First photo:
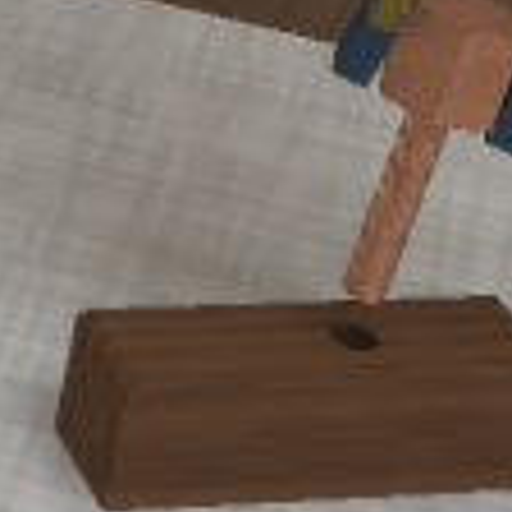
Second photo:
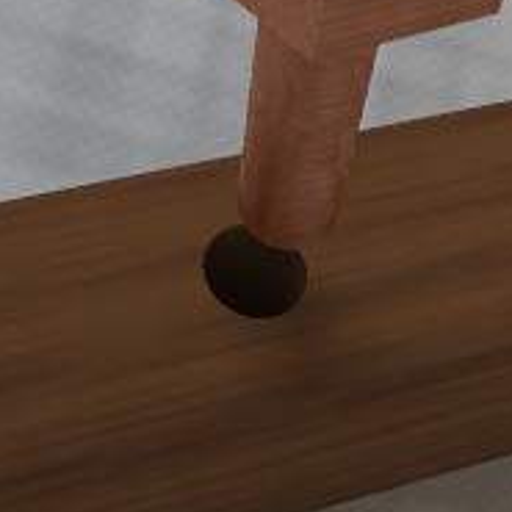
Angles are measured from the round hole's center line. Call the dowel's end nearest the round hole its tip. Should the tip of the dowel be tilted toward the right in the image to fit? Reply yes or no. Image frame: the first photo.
yes
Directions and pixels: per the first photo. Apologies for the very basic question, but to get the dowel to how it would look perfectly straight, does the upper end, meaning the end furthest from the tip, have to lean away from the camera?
No
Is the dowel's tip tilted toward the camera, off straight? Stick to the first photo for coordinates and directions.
Yes.
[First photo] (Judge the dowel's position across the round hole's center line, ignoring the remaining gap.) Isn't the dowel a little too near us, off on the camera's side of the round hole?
Yes
